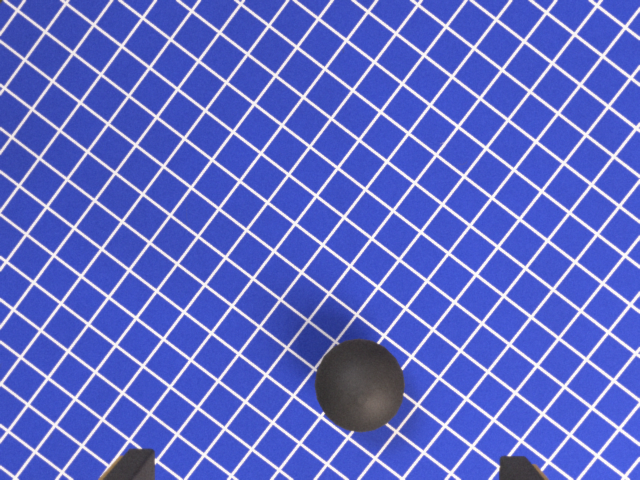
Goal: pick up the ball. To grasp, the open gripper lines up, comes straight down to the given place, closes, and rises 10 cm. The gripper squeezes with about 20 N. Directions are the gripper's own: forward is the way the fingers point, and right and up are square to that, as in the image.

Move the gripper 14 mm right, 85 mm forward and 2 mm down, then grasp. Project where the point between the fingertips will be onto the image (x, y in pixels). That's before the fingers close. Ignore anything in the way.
(359, 381)

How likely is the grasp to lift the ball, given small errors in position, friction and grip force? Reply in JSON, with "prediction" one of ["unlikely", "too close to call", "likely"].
{"prediction": "likely"}
